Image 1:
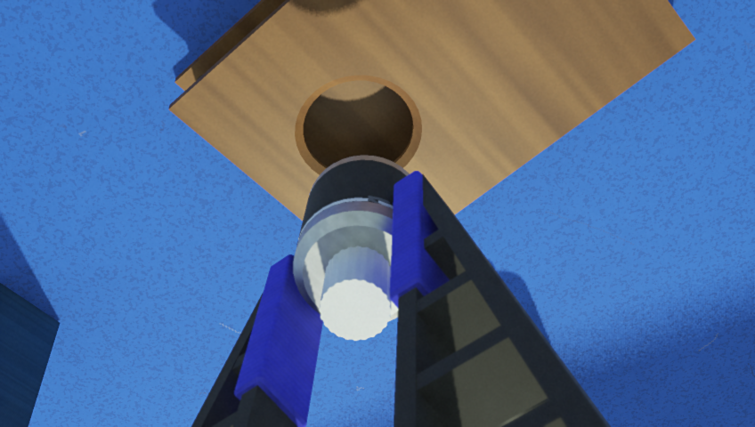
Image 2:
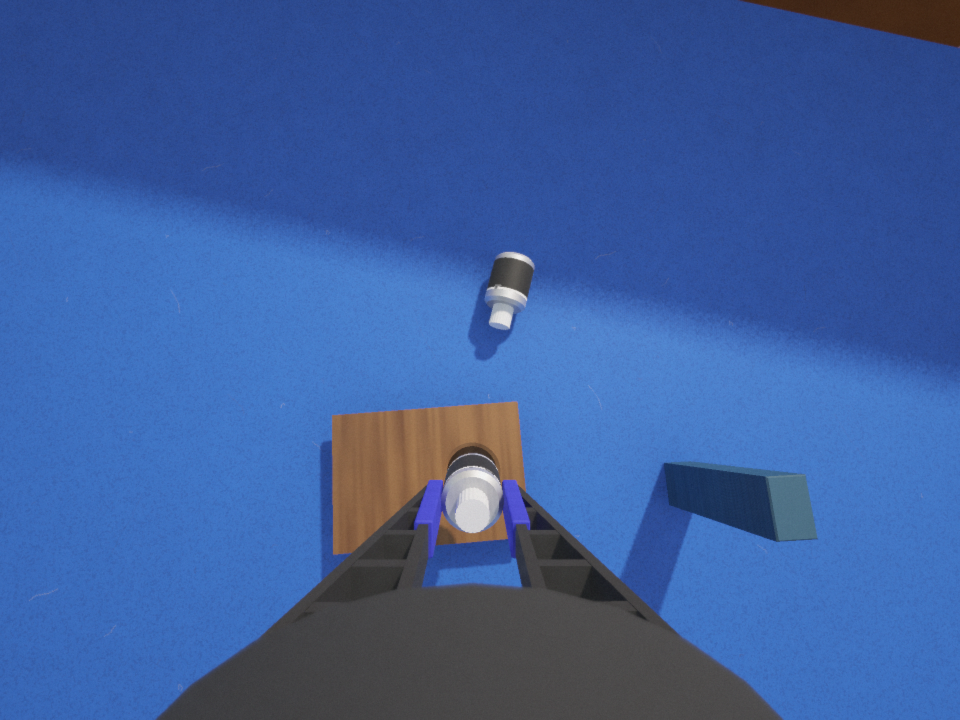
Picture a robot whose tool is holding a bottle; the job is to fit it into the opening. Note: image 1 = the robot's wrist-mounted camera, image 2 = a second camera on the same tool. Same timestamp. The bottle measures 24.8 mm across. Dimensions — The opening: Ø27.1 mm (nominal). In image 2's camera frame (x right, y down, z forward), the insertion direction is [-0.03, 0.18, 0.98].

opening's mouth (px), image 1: (358, 132)
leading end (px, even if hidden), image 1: (366, 205)
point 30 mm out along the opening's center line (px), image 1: (367, 202)
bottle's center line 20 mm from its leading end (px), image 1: (361, 248)
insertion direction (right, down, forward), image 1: [-0.08, -0.58, 0.81]
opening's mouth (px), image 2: (471, 471)
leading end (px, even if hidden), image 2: (472, 478)
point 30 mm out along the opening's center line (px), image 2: (472, 477)
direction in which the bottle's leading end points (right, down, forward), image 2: [-0.02, -0.02, 1.00]
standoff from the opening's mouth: 3.1 cm
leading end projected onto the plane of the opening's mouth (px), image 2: (471, 472)
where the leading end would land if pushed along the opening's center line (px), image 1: (357, 131)

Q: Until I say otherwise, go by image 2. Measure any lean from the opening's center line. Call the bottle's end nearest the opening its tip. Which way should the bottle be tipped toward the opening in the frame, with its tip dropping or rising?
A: dropping

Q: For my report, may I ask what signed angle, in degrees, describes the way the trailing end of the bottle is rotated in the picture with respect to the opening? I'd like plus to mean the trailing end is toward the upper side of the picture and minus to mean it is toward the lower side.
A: -12°

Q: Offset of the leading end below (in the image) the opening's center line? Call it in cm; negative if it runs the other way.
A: 0.0

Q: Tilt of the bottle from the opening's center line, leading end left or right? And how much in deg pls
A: 1 deg right
